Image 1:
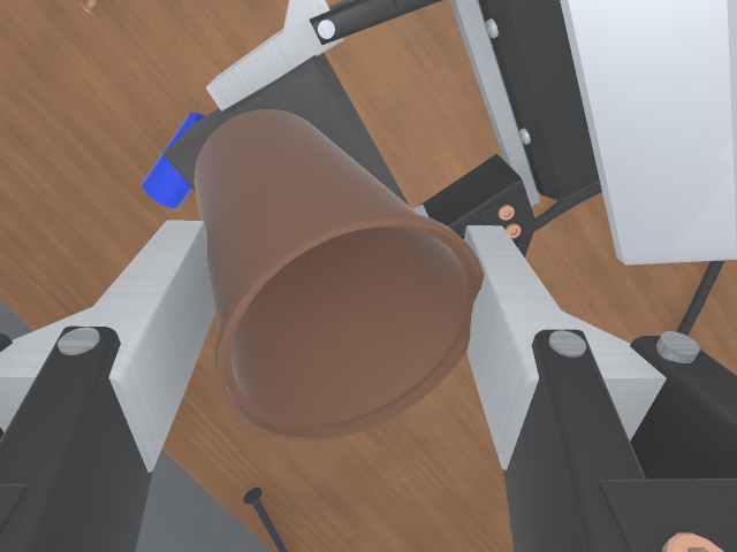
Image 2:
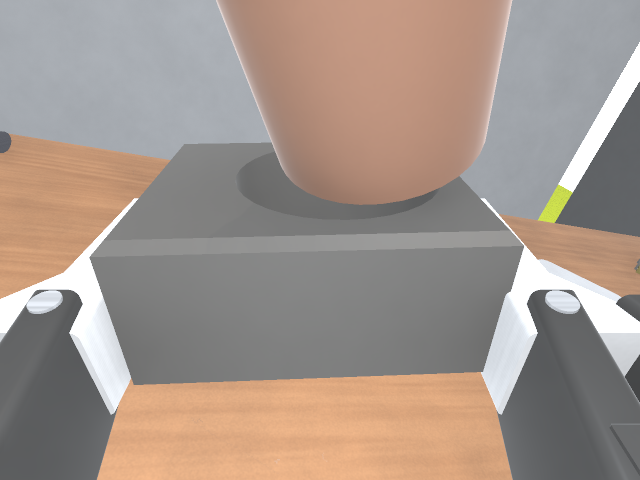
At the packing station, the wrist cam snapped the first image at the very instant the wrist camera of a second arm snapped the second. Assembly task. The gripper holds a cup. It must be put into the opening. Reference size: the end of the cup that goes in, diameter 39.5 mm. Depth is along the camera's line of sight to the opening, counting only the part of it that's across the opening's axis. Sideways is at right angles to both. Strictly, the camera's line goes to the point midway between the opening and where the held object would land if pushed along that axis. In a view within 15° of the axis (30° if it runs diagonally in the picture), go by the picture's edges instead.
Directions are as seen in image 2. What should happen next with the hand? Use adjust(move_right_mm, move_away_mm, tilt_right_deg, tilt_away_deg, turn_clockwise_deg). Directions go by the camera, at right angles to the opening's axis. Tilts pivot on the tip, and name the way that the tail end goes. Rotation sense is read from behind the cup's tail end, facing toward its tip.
adjust(-7.6, 0.1, 9, 20, 0)
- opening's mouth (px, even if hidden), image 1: x=284, y=191
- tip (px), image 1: x=268, y=180
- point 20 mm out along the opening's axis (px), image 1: x=275, y=222
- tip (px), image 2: x=377, y=132
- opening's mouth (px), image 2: x=337, y=173
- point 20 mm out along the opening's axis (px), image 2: x=339, y=69
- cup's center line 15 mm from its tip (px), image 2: x=369, y=56
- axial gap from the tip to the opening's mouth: 8.7 mm
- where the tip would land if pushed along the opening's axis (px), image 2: x=374, y=175
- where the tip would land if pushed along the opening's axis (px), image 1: x=273, y=169
